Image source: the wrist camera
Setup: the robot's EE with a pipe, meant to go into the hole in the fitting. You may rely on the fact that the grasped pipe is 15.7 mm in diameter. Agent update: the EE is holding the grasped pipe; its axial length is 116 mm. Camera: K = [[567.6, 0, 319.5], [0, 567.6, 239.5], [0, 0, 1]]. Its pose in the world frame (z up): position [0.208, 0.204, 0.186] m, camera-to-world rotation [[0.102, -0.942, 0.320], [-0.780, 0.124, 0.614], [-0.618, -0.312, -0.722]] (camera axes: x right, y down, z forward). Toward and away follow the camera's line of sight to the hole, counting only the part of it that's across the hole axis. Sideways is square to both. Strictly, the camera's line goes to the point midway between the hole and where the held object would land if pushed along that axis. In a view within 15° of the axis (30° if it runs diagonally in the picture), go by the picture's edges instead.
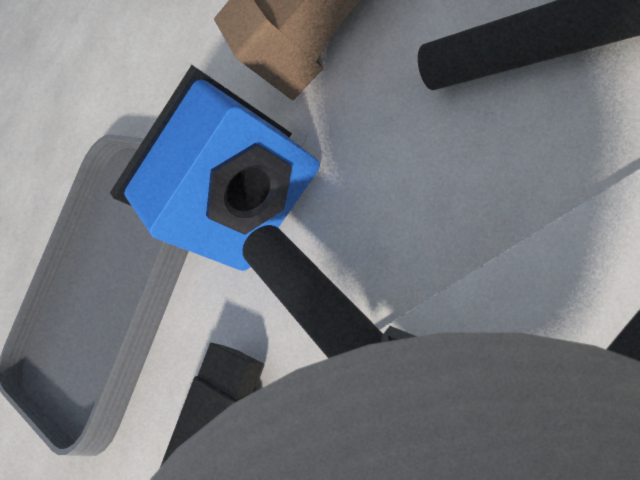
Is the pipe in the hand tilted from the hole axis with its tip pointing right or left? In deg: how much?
0°

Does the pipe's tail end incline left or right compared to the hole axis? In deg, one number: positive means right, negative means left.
0

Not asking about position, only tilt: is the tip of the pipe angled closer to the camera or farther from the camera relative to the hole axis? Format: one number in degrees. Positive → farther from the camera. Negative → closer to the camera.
0

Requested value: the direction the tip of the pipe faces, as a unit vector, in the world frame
[0.64, 0.77, 0.00]

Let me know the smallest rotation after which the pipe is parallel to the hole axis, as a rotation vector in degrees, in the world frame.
[0, 0, 0]

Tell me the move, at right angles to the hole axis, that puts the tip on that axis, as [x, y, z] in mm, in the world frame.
[8.0, -6.6, 0.7]

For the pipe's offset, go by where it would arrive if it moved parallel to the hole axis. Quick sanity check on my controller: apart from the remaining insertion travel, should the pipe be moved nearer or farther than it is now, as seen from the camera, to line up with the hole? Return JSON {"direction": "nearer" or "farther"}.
{"direction": "nearer"}

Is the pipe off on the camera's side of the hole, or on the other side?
the other side

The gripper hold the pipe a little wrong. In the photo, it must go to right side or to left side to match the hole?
Right side

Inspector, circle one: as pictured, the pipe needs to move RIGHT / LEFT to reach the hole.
Right
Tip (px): x=263, y=245
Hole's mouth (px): x=251, y=192
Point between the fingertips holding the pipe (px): x=378, y=369
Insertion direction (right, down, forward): [-0.54, -0.51, 0.68]
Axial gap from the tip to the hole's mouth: 21 mm
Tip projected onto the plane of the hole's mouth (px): x=236, y=216
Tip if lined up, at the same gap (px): x=279, y=219
